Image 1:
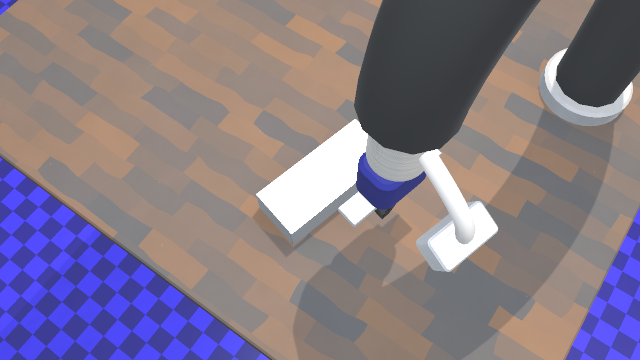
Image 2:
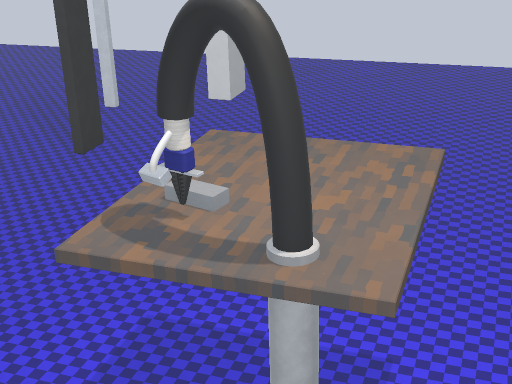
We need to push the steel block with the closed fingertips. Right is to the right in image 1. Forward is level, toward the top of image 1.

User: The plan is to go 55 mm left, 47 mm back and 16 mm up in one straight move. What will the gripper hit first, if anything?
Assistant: Nothing
